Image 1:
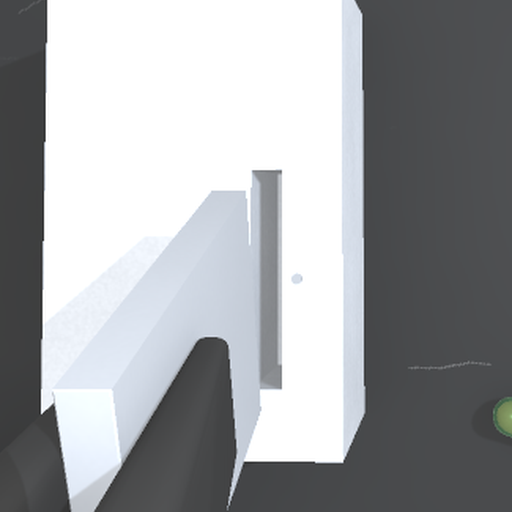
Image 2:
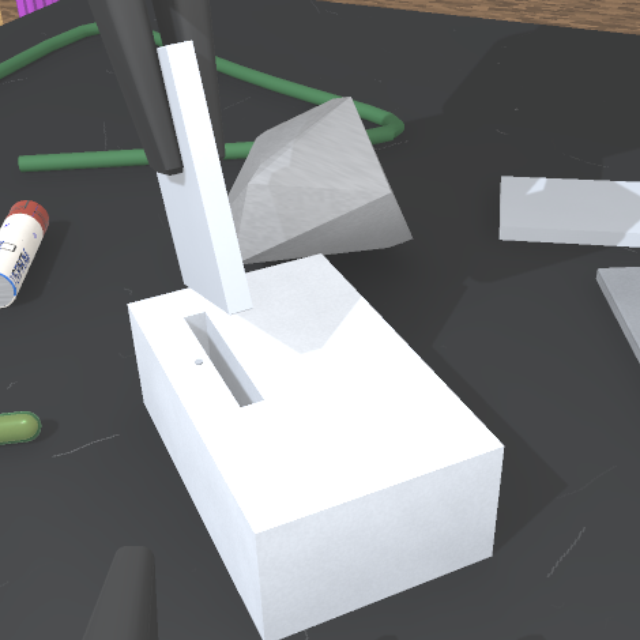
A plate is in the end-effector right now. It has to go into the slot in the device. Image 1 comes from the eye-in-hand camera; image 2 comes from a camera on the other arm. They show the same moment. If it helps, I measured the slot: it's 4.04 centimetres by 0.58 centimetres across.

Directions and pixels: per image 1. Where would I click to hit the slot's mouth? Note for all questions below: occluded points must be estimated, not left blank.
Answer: [266, 279]
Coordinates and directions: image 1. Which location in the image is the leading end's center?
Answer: [237, 304]
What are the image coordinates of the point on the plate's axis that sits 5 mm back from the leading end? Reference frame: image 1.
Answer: [230, 318]
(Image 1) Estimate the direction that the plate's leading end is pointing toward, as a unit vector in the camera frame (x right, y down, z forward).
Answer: [0.00, -0.28, 0.96]
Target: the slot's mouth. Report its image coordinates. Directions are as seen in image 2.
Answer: [221, 356]
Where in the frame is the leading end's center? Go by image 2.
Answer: [216, 295]
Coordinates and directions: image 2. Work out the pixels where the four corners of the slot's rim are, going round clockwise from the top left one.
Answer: [183, 317], [205, 311], [264, 400], [240, 407]
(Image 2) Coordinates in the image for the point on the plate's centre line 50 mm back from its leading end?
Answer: [164, 78]
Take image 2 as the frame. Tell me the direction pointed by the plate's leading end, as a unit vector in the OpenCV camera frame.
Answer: [0.20, 0.93, 0.29]
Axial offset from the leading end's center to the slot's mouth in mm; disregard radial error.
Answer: 15 mm
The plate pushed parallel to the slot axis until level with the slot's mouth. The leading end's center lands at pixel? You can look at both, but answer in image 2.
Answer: [221, 349]
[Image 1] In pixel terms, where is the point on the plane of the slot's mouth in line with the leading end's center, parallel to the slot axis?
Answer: [260, 293]
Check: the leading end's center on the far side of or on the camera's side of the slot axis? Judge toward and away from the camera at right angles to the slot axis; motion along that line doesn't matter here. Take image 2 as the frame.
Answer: far side
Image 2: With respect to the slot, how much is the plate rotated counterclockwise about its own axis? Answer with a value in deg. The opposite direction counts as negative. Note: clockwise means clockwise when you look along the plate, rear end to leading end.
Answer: -1
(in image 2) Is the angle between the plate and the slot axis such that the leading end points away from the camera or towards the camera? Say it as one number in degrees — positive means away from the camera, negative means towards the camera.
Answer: -18
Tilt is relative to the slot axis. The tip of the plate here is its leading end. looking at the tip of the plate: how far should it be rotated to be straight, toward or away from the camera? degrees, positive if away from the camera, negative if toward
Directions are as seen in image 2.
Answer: +18°
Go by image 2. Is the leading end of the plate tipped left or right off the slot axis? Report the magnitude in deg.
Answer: right, 7°
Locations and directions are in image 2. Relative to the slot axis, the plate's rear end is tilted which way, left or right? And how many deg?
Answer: left, 7°
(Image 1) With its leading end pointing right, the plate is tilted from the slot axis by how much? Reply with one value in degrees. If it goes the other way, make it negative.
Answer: -2
